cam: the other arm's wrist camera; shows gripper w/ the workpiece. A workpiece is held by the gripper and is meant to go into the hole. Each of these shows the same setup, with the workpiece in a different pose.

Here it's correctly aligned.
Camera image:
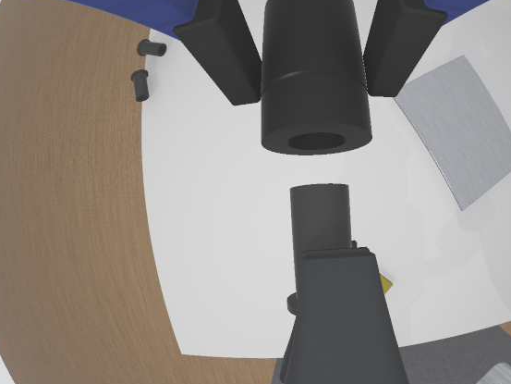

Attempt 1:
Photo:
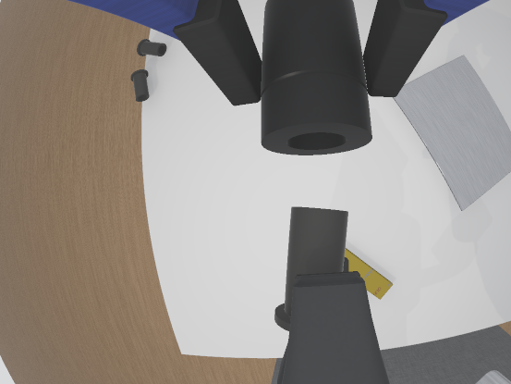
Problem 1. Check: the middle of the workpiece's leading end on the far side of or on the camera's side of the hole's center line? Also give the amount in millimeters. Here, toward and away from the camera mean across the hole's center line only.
far side, 1.9 mm

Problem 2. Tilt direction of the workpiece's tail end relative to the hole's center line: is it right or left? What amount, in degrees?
left, 8°

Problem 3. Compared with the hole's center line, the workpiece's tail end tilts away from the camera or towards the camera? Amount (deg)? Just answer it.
0°
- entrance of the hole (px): (316, 142)

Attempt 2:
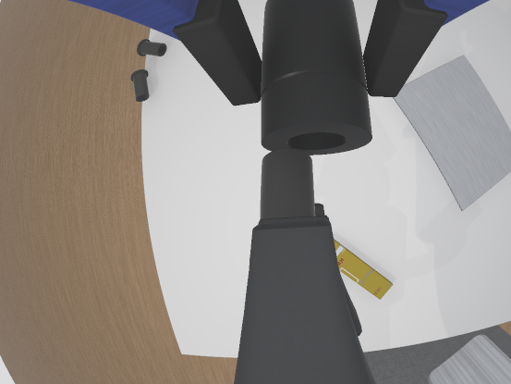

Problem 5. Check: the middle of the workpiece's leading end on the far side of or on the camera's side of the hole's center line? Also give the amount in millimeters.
far side, 9.3 mm

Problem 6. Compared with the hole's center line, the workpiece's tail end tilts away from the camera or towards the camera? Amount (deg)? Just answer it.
towards, 20°
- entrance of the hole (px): (316, 142)

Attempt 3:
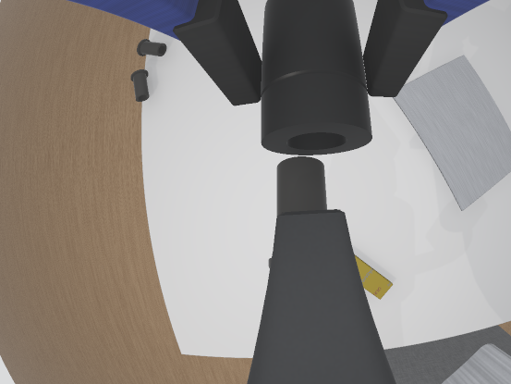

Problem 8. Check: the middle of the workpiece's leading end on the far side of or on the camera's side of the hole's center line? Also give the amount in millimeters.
far side, 13.8 mm

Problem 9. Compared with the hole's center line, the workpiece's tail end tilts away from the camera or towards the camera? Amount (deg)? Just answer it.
towards, 16°
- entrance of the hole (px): (316, 142)

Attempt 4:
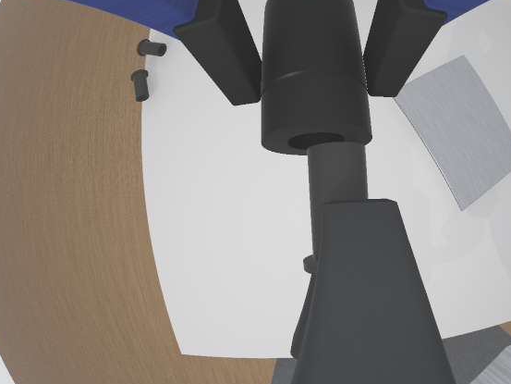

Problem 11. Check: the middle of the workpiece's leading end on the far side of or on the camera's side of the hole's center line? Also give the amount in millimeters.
0.0 mm

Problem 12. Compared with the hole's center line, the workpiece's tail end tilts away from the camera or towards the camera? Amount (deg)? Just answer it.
away, 3°
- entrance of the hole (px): (316, 142)

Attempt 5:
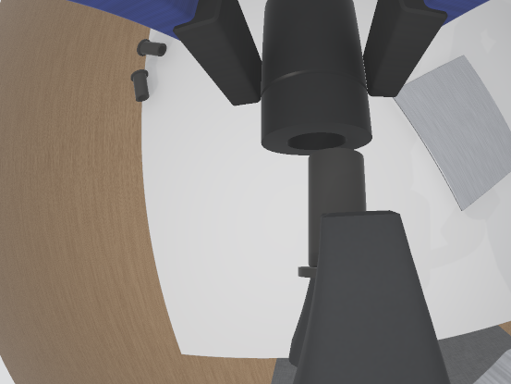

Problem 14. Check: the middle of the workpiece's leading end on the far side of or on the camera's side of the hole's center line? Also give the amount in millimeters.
far side, 3.0 mm

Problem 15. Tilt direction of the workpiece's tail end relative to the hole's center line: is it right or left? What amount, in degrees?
left, 2°

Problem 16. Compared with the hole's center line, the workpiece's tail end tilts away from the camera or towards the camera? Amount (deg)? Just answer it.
towards, 9°
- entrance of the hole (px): (316, 142)

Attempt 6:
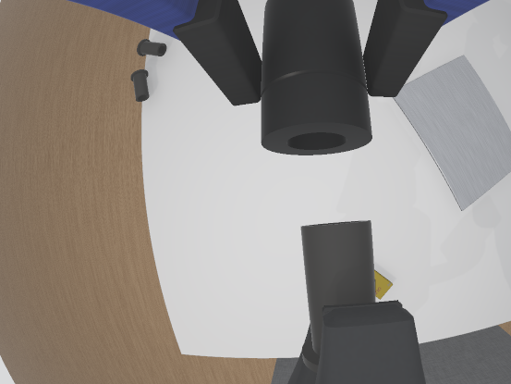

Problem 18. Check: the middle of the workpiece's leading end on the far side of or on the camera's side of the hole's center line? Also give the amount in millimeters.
camera's side, 9.7 mm

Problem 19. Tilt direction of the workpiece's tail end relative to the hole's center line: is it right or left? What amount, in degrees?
right, 2°

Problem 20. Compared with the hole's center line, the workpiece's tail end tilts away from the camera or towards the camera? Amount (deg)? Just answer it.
0°
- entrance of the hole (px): (316, 142)

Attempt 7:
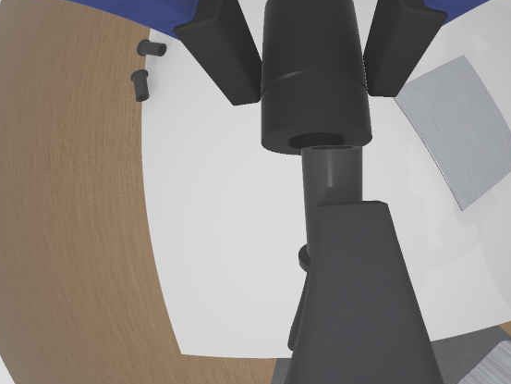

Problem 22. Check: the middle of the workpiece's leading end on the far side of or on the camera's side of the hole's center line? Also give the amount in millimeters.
camera's side, 3.5 mm

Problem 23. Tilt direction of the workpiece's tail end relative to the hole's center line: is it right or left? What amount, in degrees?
left, 1°

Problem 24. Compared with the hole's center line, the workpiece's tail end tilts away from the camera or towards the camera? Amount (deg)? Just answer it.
away, 20°
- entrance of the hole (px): (316, 142)
